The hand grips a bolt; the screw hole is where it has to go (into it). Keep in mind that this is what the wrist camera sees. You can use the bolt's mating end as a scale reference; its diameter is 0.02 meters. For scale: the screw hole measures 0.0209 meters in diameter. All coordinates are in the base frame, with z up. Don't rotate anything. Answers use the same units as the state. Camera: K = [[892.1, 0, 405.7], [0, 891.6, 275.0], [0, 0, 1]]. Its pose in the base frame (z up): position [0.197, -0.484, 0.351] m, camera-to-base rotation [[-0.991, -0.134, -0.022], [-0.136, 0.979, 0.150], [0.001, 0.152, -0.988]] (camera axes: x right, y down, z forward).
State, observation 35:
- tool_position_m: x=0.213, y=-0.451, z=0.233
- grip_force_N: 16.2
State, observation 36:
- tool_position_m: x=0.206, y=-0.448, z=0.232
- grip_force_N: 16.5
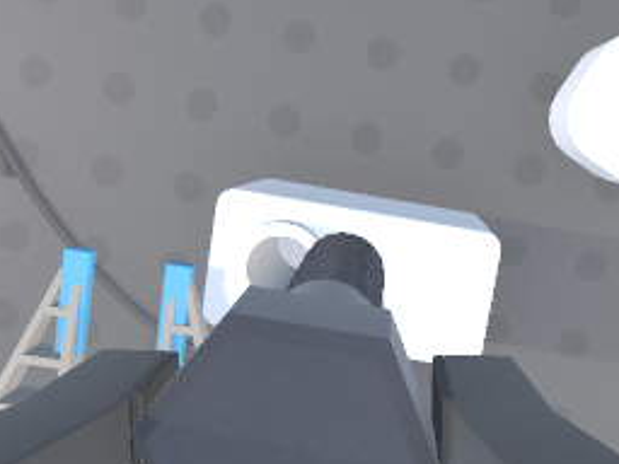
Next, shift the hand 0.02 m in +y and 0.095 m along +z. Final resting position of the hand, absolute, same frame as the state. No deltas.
x=0.206, y=-0.428, z=0.327
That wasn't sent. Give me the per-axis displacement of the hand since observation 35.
x=-0.007, y=0.003, z=-0.001
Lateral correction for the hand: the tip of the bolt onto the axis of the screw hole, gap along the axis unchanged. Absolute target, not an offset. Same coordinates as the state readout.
x=0.228, y=-0.437, z=0.232
